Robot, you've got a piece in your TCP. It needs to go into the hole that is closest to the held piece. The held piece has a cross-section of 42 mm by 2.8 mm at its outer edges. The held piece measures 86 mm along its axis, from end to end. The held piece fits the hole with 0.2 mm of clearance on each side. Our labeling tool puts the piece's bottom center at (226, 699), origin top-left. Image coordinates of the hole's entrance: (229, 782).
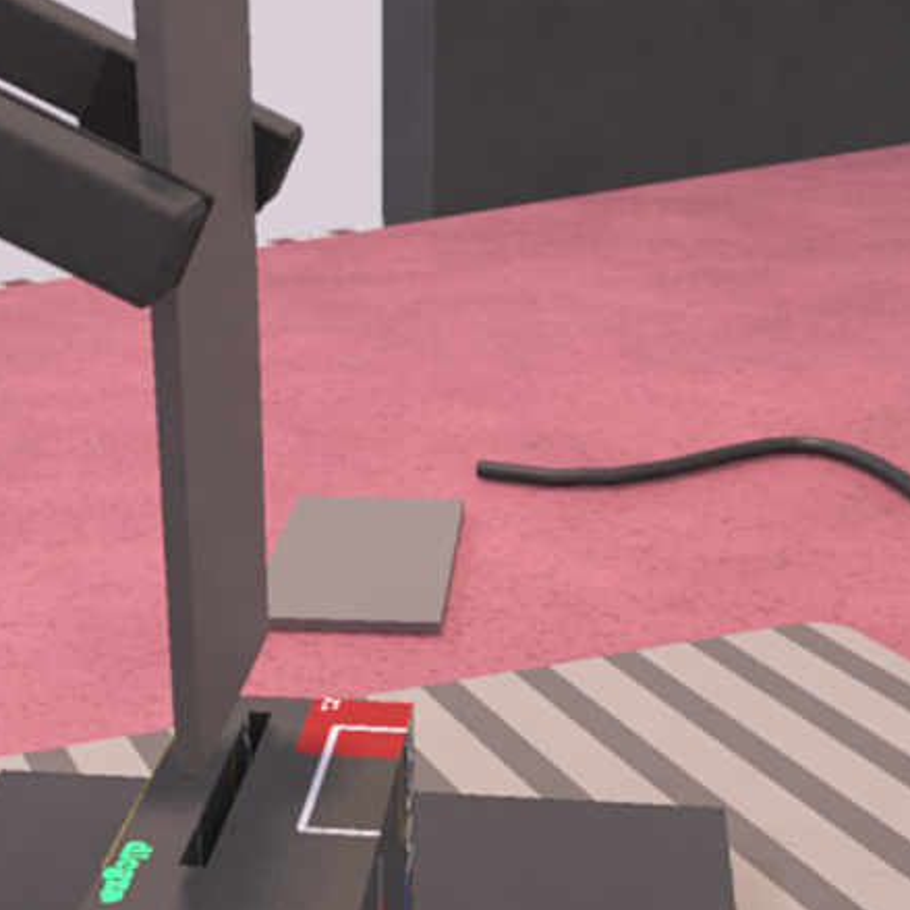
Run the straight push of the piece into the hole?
Yes. It's lined up and straight, so guide it straight in.
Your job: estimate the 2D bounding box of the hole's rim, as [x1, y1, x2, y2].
[177, 711, 272, 867]
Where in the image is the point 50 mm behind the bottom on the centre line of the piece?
(208, 274)
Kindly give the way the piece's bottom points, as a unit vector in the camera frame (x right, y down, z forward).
[0.03, 0.90, 0.42]
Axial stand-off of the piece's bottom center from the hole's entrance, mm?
11.0 mm
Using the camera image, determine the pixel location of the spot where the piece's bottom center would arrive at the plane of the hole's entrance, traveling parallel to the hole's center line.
(230, 782)
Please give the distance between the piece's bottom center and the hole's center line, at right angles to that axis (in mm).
0.1 mm
